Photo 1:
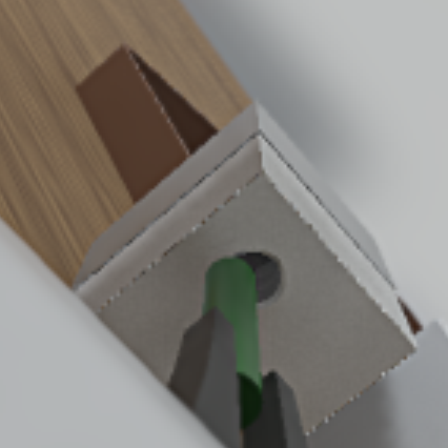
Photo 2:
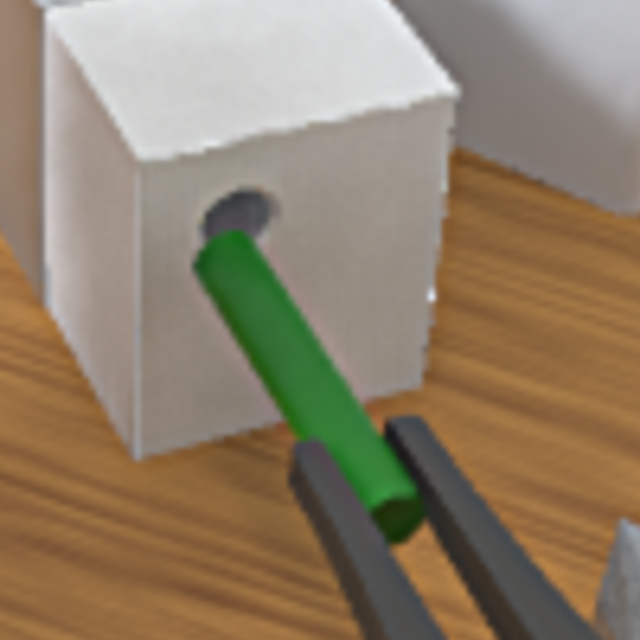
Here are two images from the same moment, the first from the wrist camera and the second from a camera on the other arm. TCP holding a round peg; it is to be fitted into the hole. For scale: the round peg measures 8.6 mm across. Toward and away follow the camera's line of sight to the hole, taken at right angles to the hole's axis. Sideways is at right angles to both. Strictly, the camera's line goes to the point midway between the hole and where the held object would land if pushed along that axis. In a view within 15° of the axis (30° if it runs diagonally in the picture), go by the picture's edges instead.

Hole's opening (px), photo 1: [253, 279]
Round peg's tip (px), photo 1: [230, 281]
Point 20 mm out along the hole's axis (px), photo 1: [255, 319]
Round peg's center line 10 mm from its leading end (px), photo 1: [229, 301]
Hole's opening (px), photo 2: [240, 223]
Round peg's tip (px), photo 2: [224, 258]
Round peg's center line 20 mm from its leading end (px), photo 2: [290, 361]
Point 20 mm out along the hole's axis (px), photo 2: [305, 325]
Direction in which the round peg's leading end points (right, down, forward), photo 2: [-0.34, -0.73, 0.60]
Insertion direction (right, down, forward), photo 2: [-0.34, -0.73, 0.60]
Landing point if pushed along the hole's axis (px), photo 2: [216, 245]
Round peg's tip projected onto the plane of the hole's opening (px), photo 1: [230, 276]
